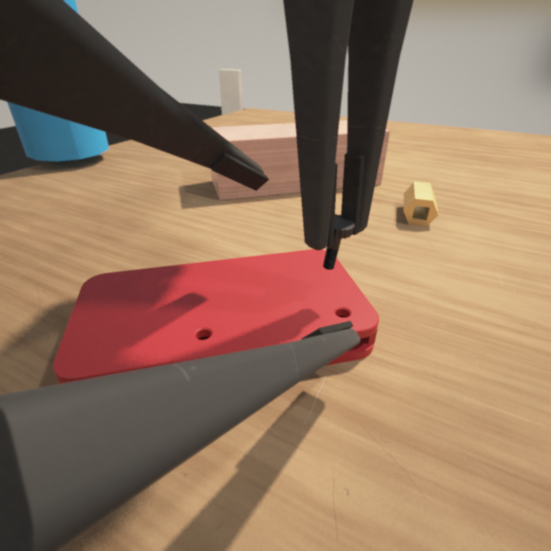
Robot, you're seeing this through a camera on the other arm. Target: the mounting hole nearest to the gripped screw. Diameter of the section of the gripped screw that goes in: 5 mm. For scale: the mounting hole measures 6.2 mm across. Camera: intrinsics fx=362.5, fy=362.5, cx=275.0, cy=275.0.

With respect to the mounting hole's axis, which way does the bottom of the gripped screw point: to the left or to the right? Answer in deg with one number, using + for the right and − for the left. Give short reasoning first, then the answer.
Bottom at [328, 266]
20 mm back along its center line: [338, 224]
If it were straight, that would be at [332, 221]
The difference has a component of 5.9 px to the right
At about 2.7 px/mm, that's 5.9 / 2.7 = 2.2 mm
Its upper end leans asin(2.2 / 20) = 6° that way, so its bottom points to the left
Final answer: -6

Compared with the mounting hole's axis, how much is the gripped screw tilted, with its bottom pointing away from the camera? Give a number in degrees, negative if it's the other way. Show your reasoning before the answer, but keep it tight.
If it were straight, the gripped screw would be seen about 59° from end-on
It's seen about 55° from end-on
Its upper end leans 59 - 55 = 4° nearer to the camera, so its bottom points further from the camera
Final answer: 4

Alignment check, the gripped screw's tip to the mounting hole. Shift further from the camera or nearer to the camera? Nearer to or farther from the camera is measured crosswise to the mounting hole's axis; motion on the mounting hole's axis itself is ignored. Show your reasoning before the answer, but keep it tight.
Bottom at [328, 266], mounting hole at [342, 312]
Gap along the axis ≈ 17.1 mm
Pushed straight in, it lands at [325, 300]
Its miss has a component of 9.5 px further from the camera
Scale that way ≈ 1.44 px/mm
Offset = 9.5 / 1.44 = 6.6 mm
Final answer: Nearer
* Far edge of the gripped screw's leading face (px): [328, 263]
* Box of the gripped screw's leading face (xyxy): [322, 263, 334, 270]
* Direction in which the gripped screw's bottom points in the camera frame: [-0.10, 0.78, 0.61]
